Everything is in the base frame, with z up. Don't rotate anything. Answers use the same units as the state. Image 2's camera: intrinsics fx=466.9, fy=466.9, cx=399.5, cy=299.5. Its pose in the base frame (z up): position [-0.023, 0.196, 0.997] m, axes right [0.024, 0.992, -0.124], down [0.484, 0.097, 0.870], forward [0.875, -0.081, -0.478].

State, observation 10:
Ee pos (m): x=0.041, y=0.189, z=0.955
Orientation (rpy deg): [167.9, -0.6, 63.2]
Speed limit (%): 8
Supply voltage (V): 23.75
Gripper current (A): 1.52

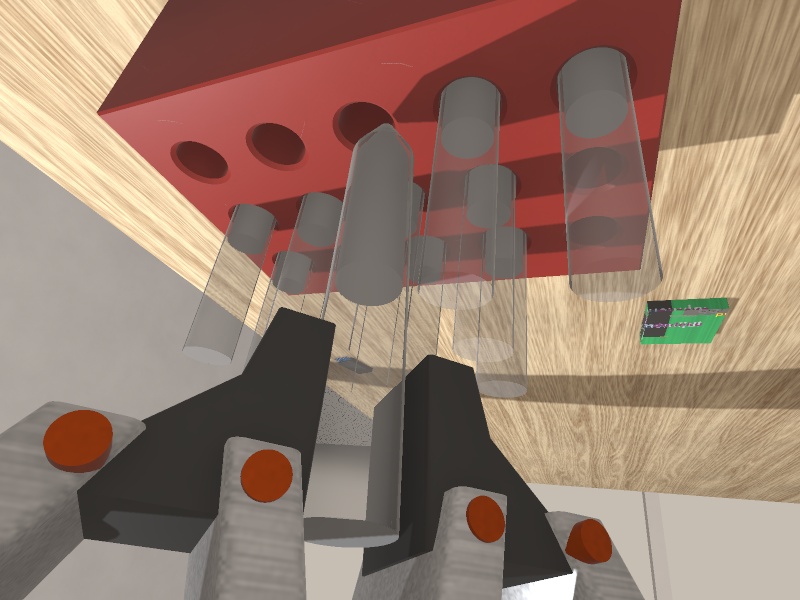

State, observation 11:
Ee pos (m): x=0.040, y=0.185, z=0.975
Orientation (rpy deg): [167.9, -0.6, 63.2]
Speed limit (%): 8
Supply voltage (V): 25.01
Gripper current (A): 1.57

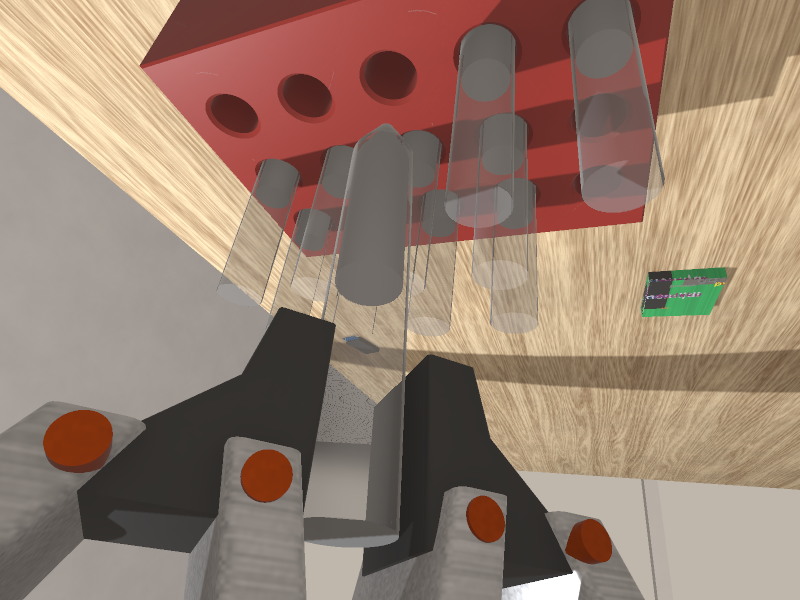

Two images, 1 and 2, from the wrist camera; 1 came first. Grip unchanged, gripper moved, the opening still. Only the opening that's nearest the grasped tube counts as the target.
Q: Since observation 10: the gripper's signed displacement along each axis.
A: x=-0.001, y=-0.004, z=0.020
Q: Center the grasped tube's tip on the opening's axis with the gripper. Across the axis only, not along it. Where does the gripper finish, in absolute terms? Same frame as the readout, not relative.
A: x=0.044, y=0.183, z=0.975
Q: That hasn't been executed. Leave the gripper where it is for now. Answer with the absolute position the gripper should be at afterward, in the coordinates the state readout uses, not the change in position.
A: x=0.040, y=0.185, z=0.975
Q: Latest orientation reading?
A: [167.9, -0.6, 63.2]
